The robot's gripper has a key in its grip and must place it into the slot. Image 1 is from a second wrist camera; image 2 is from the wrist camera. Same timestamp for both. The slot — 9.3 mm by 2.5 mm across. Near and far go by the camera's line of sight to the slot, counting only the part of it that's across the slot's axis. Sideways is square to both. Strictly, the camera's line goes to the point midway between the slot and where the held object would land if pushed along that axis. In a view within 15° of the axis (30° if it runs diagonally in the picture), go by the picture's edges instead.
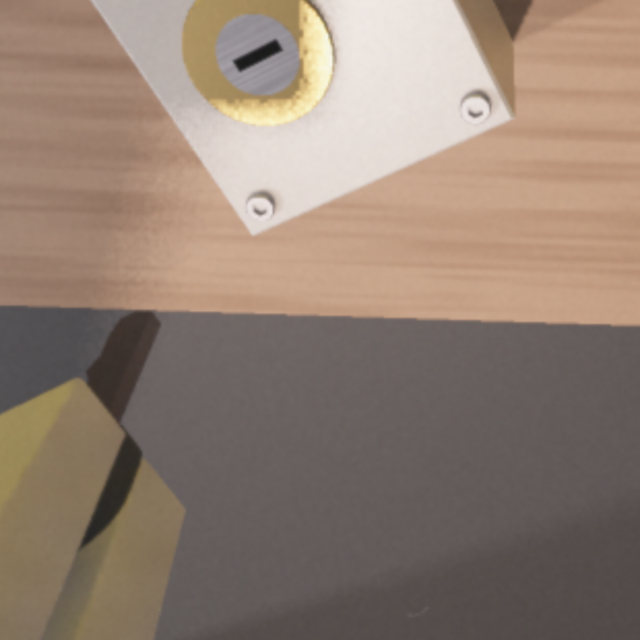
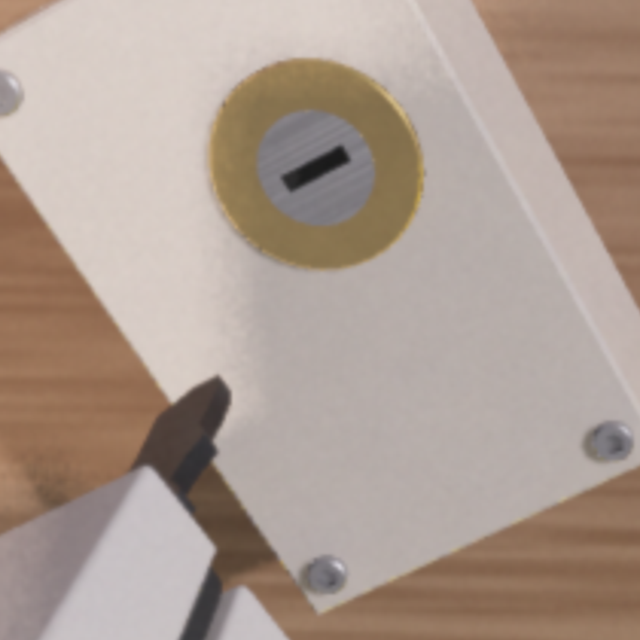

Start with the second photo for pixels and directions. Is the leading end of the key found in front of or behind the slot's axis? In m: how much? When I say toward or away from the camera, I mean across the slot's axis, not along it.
In front, 0.005 m
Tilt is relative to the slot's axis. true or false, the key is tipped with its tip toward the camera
true
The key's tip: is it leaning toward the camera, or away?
toward
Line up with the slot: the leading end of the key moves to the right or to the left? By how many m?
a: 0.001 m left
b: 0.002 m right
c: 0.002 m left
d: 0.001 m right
c
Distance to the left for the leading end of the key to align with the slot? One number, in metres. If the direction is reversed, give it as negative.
0.002
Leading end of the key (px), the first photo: (133, 320)
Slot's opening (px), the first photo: (257, 55)
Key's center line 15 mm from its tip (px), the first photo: (105, 380)
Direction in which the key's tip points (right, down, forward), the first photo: [0.02, -0.57, 0.82]
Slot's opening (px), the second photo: (315, 168)
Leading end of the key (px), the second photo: (213, 388)
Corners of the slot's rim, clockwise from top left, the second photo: (279, 176), (341, 143), (352, 161), (290, 193)
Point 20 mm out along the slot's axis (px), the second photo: (286, 215)
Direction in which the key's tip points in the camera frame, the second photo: [0.02, -0.57, 0.82]
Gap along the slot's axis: 0.079 m
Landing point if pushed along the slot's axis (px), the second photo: (350, 150)
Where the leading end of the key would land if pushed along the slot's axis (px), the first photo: (233, 68)
